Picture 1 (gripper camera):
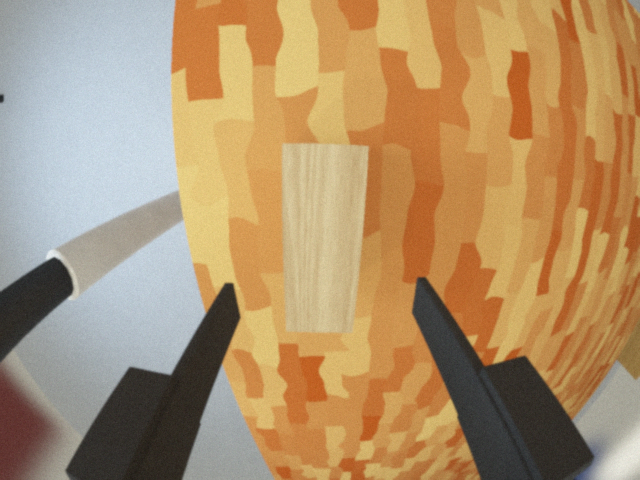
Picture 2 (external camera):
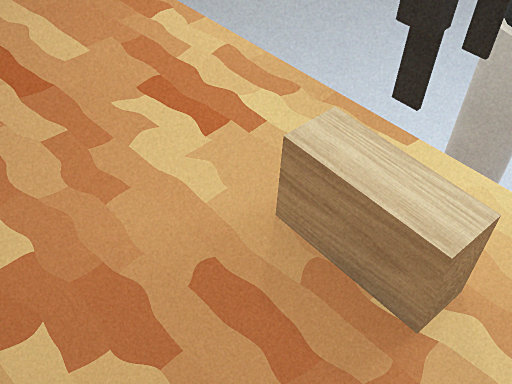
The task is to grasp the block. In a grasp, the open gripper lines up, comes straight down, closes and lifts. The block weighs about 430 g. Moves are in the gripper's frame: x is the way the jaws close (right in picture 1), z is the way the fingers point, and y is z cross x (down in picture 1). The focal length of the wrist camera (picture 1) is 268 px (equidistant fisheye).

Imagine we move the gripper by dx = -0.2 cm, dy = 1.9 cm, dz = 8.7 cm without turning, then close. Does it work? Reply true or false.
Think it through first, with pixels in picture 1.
Open fingertips: (272, 255) and (370, 252)
Their height above the table: 9.0 cm
Way in: clear.
Between the pads: nothing. They close 0.3 cm short of it.
Answer: false
